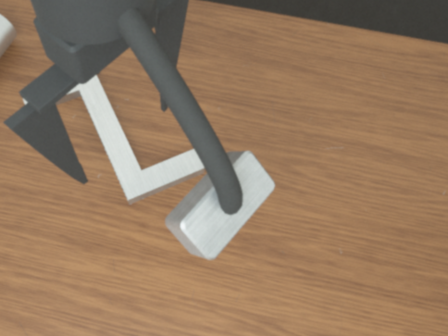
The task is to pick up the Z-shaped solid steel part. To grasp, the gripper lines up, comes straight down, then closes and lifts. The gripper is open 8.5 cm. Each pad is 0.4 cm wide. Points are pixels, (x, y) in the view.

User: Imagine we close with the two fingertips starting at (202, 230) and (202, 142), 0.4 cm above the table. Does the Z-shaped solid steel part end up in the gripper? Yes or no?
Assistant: No
